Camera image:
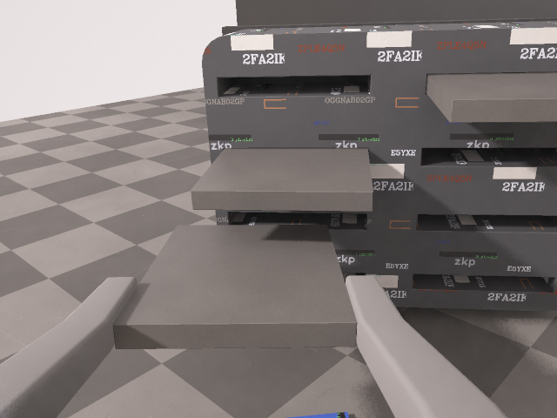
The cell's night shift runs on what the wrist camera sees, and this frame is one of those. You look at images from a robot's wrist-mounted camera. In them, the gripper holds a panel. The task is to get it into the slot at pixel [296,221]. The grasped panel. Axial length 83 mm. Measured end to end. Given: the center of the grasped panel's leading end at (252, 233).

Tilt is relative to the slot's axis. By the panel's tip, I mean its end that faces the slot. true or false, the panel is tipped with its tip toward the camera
false
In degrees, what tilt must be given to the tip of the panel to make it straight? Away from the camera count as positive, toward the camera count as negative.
-9°
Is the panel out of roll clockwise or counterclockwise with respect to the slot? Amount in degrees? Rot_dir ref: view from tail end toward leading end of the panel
2 deg clockwise
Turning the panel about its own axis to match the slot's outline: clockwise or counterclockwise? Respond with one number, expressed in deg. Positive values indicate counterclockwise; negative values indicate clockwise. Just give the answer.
2
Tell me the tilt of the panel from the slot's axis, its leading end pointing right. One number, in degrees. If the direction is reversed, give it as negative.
-5
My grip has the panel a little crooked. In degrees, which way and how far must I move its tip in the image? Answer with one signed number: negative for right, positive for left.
-5°
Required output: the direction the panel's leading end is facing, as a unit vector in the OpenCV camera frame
[-0.02, -0.27, 0.96]
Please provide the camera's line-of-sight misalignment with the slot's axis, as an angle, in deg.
24
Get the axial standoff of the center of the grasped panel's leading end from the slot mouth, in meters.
0.0203
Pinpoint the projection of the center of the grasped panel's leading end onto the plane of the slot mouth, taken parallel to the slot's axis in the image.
(260, 213)
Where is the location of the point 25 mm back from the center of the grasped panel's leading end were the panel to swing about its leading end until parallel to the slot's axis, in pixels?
(240, 262)
